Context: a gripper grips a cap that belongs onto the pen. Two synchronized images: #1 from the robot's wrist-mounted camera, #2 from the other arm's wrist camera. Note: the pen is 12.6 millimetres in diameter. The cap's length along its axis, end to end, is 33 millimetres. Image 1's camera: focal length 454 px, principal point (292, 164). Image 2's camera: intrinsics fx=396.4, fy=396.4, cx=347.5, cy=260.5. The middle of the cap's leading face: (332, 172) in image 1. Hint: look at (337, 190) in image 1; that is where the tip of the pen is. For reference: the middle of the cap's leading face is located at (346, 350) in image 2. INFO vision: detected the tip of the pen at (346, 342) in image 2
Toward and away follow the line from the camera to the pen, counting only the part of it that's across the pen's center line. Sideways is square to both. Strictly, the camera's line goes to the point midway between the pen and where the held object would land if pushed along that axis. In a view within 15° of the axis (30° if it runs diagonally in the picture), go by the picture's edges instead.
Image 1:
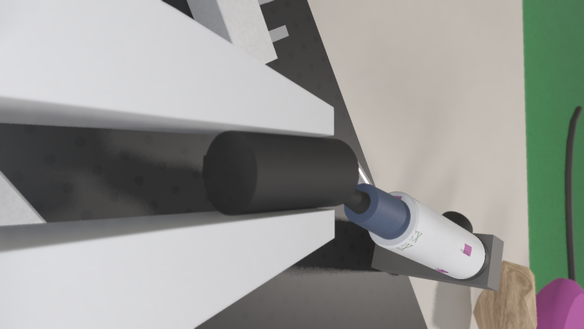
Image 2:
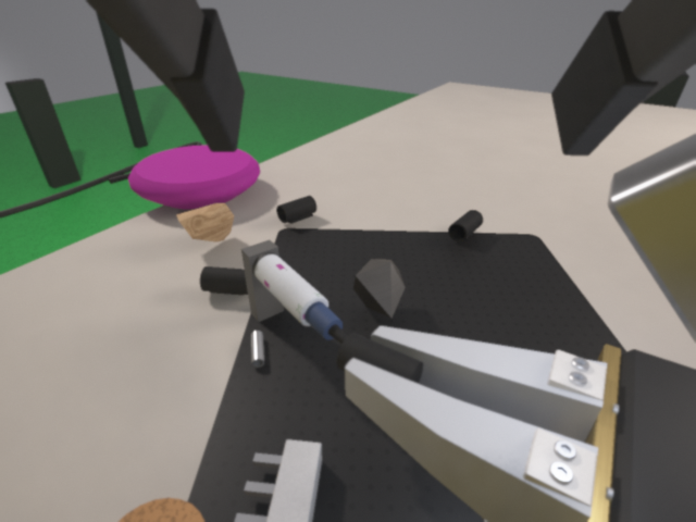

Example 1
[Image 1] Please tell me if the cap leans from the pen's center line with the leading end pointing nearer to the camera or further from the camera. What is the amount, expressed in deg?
9° further

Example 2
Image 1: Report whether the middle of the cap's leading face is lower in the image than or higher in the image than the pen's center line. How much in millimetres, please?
3 mm higher

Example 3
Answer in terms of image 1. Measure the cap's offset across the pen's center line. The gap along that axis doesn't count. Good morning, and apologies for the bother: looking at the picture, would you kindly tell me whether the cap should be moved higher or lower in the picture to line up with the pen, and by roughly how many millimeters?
Lower, by 3 mm

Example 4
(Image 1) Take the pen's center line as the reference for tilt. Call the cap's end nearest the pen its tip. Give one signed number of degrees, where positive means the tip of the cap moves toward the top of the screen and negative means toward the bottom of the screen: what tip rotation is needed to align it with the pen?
-18

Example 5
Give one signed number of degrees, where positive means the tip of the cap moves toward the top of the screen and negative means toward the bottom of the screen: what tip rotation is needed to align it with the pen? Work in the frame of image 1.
-18

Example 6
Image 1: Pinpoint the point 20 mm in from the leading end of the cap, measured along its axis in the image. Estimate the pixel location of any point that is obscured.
(275, 172)

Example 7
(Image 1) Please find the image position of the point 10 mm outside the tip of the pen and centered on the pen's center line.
(312, 177)

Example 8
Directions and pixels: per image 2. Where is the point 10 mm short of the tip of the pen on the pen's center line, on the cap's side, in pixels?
(360, 355)

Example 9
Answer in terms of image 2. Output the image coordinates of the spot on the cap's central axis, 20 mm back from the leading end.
(386, 368)

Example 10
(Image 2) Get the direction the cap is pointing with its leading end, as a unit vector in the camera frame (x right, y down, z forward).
[-0.85, -0.28, 0.45]

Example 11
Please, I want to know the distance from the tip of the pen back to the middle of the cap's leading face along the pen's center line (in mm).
4

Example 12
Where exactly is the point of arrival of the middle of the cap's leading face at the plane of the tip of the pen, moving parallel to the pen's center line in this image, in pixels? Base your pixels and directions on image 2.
(340, 344)

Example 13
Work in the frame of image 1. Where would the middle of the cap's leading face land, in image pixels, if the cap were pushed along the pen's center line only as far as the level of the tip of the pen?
(342, 178)

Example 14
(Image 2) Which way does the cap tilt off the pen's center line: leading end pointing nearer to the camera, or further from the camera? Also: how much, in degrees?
9° nearer

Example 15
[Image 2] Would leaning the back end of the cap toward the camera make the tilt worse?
No
